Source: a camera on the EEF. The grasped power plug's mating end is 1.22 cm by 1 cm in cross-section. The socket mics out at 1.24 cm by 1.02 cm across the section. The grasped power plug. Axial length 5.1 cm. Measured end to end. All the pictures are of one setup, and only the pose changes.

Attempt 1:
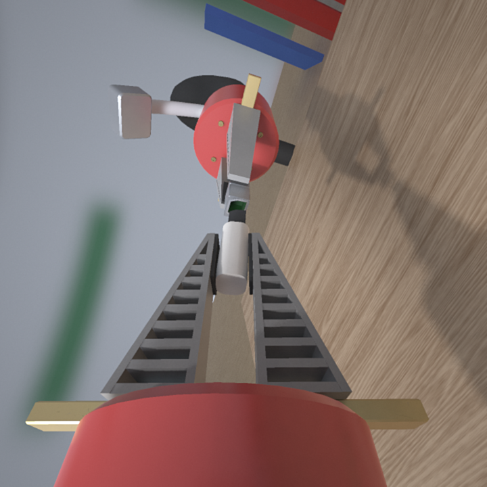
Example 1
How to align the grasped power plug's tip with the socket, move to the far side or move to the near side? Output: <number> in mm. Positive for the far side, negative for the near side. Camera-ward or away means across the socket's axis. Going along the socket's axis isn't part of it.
2.0

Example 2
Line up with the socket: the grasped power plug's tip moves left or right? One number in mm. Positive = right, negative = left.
-0.6

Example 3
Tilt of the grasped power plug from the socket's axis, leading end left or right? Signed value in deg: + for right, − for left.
2

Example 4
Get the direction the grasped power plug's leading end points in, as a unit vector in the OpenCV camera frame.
[0.04, -0.69, 0.72]

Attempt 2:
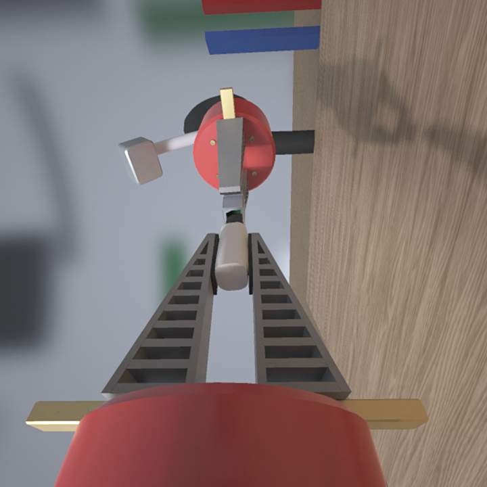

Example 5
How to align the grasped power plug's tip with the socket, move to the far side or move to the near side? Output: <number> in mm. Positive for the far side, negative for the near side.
5.6

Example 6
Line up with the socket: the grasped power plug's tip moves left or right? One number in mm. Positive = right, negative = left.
-1.1

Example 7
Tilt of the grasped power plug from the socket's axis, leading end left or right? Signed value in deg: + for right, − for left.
1

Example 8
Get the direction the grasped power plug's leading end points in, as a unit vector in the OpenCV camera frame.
[0.01, -0.55, 0.83]

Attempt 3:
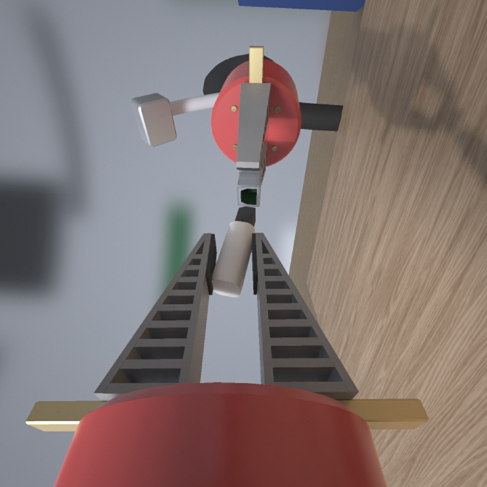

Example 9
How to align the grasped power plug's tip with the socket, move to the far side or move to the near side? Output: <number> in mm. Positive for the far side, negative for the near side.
-2.5

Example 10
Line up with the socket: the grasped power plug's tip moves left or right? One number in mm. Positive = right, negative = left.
-0.6

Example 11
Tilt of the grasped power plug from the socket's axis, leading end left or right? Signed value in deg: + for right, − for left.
7

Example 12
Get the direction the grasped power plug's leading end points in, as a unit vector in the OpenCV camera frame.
[0.22, -0.79, 0.58]

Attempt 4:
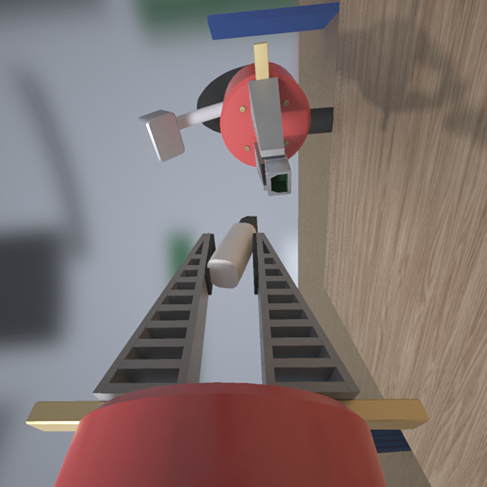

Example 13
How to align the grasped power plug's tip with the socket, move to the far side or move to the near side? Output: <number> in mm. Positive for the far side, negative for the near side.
-18.0

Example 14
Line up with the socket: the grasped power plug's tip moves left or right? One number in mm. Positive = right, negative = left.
20.6

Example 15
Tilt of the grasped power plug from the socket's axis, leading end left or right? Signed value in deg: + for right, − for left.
14

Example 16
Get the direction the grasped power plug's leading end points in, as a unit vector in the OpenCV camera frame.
[0.26, -0.51, 0.82]

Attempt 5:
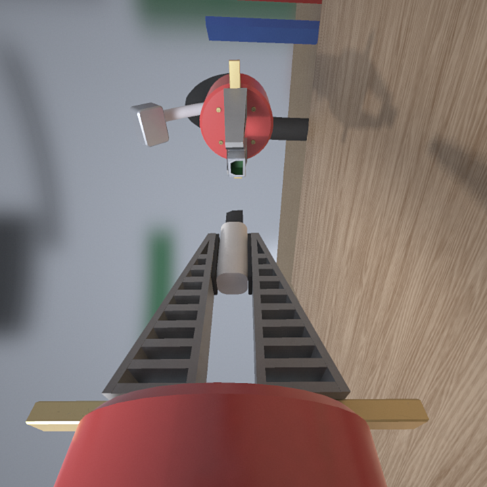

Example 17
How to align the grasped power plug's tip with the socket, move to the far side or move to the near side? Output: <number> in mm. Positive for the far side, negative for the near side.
0.0

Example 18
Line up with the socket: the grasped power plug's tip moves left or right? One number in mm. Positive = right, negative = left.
0.0

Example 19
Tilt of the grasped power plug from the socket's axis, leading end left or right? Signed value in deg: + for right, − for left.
0

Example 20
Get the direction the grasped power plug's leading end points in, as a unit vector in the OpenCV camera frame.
[0.00, -0.68, 0.73]

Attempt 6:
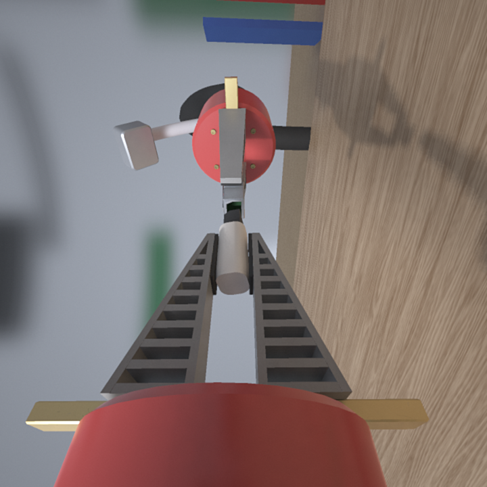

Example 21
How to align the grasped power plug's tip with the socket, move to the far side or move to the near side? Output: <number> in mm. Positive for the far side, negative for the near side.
4.9

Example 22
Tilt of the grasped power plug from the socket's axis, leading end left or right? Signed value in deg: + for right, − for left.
-1

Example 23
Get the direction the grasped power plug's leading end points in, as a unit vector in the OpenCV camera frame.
[-0.02, -0.68, 0.73]

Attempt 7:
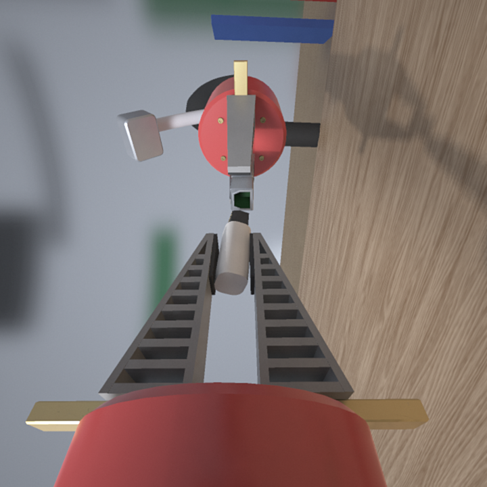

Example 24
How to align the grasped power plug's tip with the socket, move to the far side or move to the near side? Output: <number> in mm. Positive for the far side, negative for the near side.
-6.5

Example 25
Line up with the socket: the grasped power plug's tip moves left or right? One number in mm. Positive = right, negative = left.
1.9

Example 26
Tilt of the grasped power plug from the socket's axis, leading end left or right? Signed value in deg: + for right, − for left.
2

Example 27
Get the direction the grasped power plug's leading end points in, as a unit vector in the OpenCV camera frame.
[0.05, -0.68, 0.73]

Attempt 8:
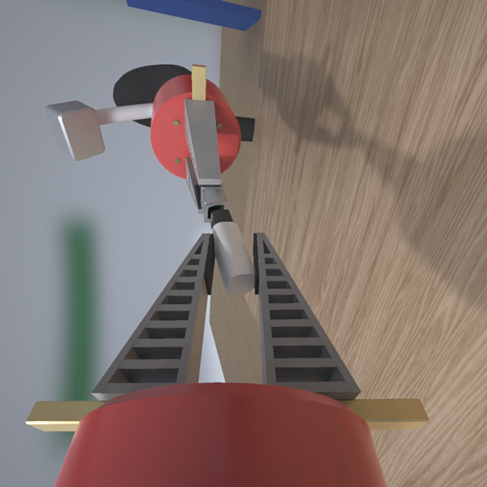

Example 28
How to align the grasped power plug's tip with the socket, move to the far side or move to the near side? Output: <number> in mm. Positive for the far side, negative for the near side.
3.5

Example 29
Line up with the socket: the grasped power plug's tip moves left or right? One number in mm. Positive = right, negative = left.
-1.3

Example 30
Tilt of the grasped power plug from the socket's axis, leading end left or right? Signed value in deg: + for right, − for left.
-4

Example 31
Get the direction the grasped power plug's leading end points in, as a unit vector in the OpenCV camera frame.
[-0.28, -0.70, 0.66]
